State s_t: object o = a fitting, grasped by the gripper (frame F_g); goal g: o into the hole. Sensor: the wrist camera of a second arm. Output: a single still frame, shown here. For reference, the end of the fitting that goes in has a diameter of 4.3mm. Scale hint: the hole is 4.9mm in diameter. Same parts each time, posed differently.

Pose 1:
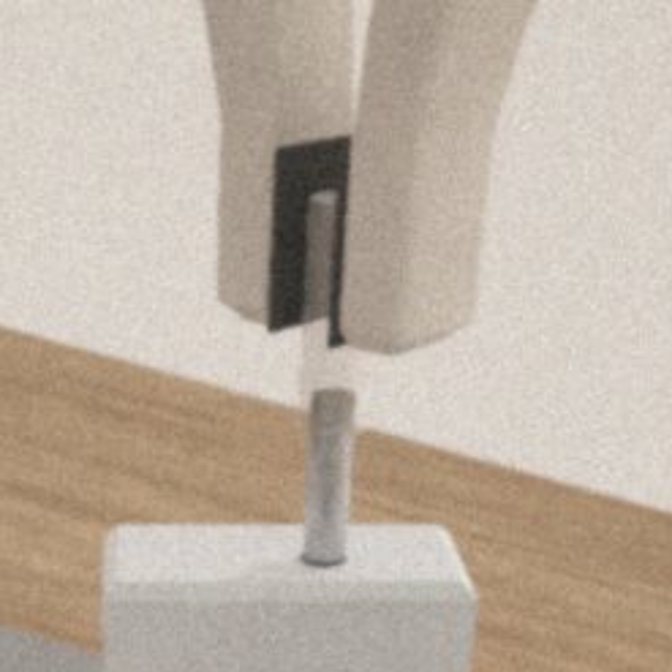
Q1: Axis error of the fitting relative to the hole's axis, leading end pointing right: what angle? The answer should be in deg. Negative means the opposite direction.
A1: 0
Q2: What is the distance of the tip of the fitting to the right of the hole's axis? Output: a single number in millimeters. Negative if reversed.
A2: 0.1
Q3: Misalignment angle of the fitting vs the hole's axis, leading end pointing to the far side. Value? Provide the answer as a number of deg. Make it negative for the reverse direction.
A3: 0
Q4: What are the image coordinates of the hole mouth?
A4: (322, 557)
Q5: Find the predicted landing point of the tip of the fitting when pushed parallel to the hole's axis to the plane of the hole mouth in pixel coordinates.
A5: (323, 558)

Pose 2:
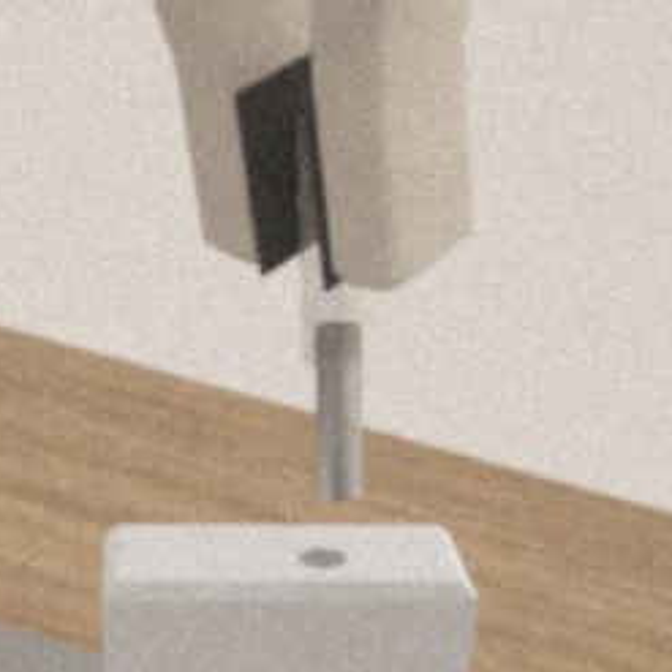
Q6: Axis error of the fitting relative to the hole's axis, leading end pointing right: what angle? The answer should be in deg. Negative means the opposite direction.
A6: 4
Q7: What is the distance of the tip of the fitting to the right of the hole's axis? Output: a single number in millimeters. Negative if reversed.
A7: 1.3
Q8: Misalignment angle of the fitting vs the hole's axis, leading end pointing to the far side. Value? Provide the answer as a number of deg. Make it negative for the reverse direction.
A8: 0
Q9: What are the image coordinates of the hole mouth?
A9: (322, 557)
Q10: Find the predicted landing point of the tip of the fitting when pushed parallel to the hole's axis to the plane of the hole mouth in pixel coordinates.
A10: (335, 566)

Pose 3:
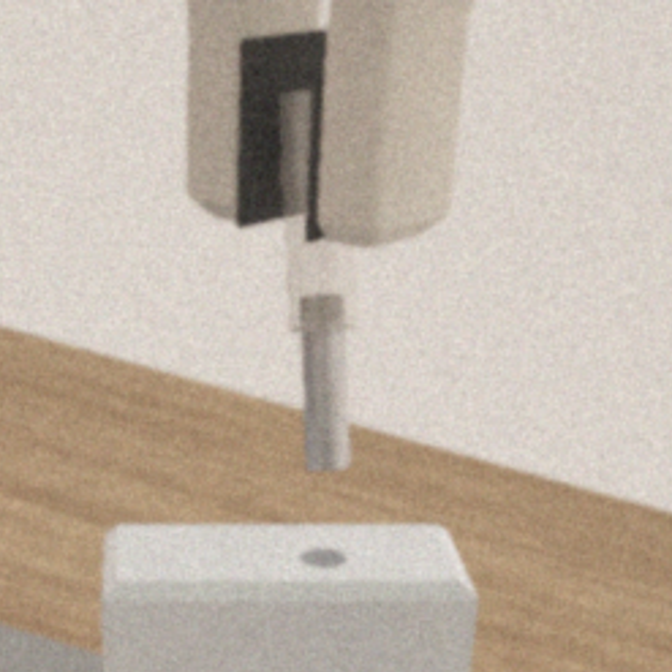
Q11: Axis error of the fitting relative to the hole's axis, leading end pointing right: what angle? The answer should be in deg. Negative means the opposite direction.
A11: 6
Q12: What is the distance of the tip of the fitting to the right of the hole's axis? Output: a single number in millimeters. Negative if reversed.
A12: 0.0
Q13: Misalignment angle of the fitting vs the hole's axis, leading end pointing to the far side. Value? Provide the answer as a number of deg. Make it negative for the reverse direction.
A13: -10
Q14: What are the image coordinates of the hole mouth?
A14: (322, 557)
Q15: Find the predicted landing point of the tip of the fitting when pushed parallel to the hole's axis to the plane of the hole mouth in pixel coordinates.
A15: (322, 552)

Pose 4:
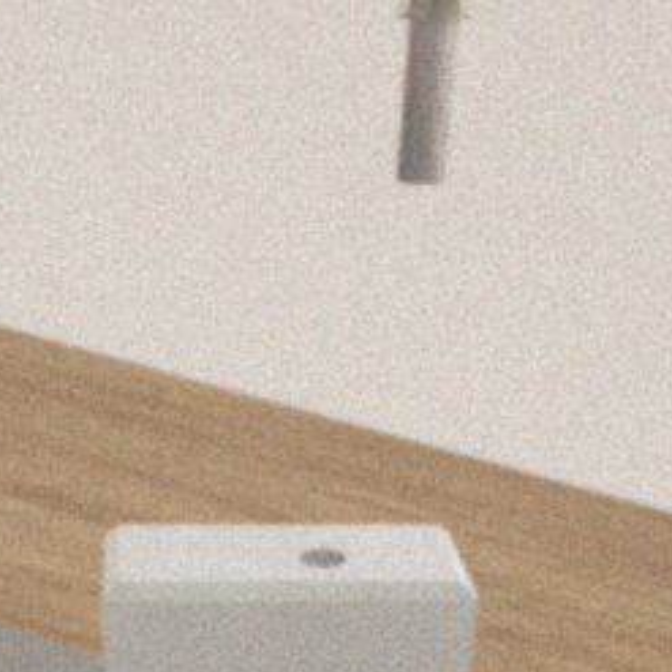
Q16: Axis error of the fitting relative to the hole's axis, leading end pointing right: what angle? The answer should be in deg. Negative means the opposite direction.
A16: 0
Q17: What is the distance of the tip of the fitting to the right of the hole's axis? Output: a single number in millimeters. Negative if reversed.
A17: 6.5
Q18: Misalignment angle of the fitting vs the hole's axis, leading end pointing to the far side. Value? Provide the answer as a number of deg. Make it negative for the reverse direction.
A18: 0
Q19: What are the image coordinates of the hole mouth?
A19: (322, 557)
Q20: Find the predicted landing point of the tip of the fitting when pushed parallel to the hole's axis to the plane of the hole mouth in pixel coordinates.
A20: (387, 557)

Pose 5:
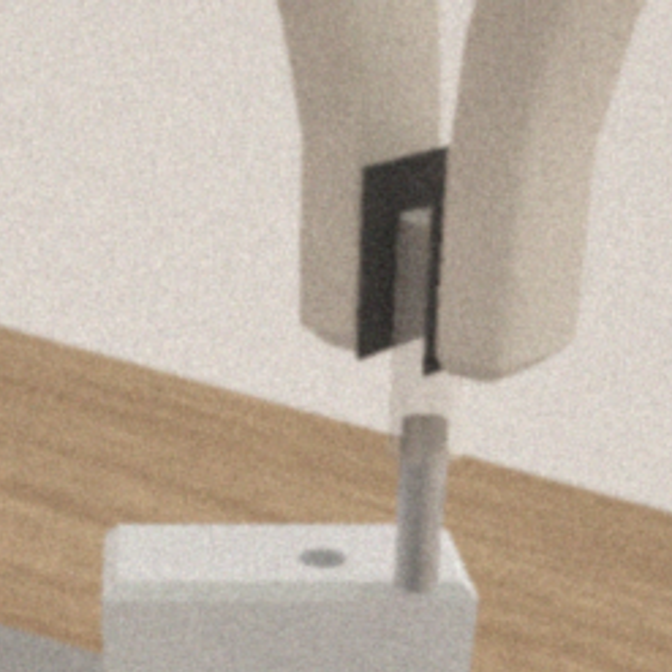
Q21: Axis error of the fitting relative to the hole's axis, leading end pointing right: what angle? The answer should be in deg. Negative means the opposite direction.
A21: 2
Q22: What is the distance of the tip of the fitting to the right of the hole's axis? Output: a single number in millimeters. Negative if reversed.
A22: 9.2
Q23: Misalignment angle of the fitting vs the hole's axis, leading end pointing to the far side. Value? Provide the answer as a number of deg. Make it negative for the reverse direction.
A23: 1
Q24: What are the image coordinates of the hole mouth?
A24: (322, 557)
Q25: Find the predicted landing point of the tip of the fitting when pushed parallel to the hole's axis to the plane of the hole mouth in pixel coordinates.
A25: (415, 590)

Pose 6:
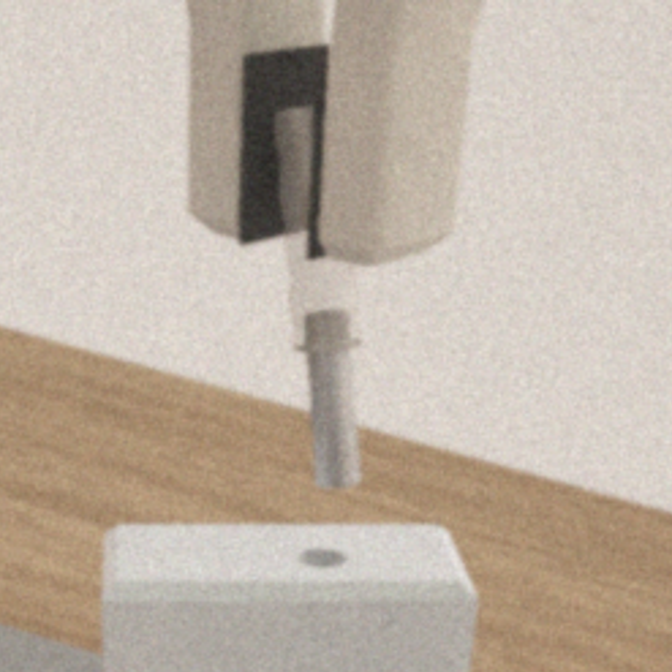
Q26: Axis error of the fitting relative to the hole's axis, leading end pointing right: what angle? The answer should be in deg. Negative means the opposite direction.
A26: 8
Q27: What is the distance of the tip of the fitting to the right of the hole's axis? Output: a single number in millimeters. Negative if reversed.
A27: 1.1
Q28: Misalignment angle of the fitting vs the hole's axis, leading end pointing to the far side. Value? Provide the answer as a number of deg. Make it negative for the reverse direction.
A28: -6
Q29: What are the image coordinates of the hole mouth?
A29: (322, 557)
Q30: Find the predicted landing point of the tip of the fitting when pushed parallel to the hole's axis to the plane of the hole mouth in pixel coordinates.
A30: (333, 559)

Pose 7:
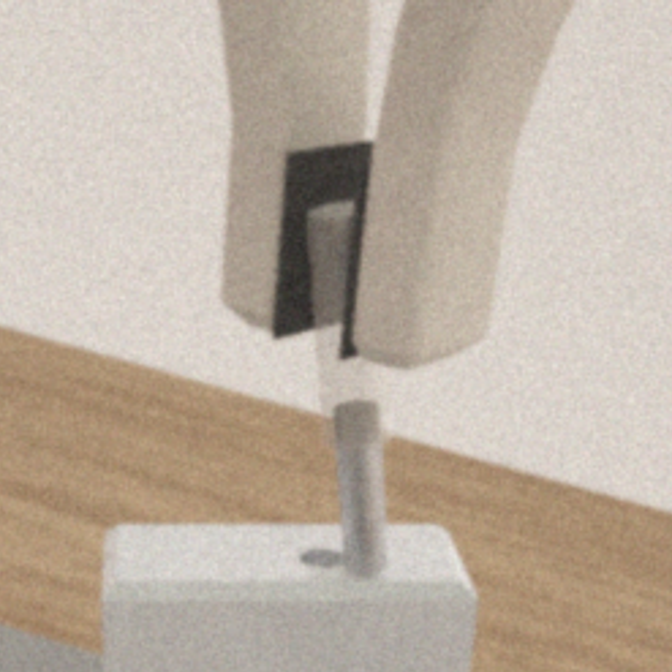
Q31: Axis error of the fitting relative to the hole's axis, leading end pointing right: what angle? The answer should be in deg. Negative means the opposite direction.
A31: 7
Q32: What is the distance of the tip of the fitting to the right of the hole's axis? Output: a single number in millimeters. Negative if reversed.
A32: 4.4
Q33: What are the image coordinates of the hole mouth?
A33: (322, 557)
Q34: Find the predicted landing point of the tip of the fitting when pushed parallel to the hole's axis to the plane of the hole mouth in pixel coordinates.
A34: (366, 570)
